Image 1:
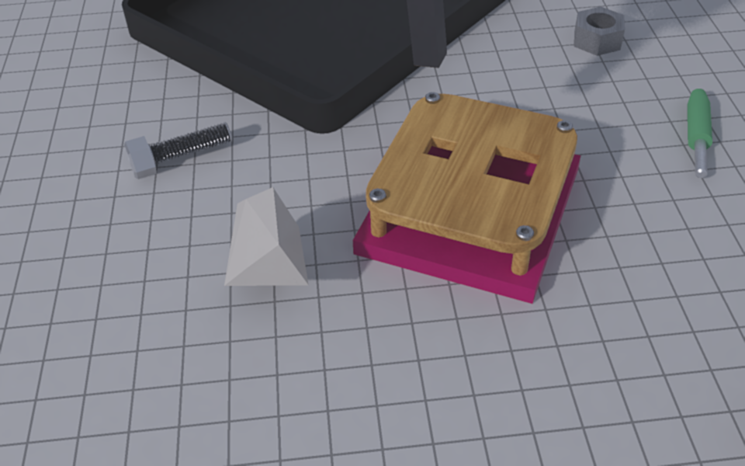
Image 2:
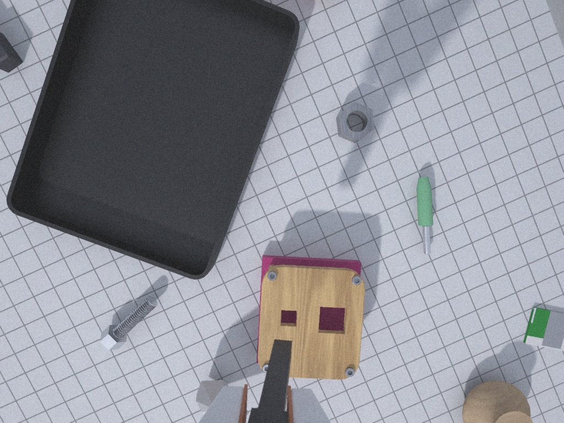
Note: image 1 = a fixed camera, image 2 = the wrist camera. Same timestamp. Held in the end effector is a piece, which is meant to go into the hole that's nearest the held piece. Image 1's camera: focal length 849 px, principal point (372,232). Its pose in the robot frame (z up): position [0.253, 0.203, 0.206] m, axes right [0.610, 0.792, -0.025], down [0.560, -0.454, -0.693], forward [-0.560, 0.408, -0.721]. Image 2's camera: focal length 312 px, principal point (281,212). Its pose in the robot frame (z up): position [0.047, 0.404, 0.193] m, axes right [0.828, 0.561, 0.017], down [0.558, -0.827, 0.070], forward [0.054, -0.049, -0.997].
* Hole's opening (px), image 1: (440,147)
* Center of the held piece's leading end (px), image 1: (430,60)
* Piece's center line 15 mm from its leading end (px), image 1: (426,17)
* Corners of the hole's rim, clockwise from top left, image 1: (431,136), (456,142), (448,158), (423,152)
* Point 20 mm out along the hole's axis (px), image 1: (442,99)
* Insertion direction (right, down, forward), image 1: [0.03, 0.69, 0.72]
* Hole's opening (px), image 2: (289,318)
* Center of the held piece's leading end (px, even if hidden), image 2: (282,347)
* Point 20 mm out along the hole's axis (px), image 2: (290,334)
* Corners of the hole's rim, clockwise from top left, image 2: (281,310), (297,311), (296,326), (280,325)
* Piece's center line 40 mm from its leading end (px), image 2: (272,409)
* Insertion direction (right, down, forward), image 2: [-0.02, -0.07, 1.00]
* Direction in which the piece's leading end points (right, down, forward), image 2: [0.09, -0.07, 0.99]
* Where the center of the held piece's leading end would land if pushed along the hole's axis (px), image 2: (281,318)
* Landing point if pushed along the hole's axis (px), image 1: (428,144)
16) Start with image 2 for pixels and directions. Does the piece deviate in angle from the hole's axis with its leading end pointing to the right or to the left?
Right
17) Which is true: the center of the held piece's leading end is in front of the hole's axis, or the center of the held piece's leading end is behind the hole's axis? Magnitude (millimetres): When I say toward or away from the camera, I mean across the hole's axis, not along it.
In front, 0.5 mm
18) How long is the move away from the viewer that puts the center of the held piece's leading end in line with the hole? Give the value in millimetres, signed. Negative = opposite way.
0.5
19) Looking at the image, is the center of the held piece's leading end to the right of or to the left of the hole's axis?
Left
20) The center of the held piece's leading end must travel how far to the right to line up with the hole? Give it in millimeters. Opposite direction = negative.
4.1
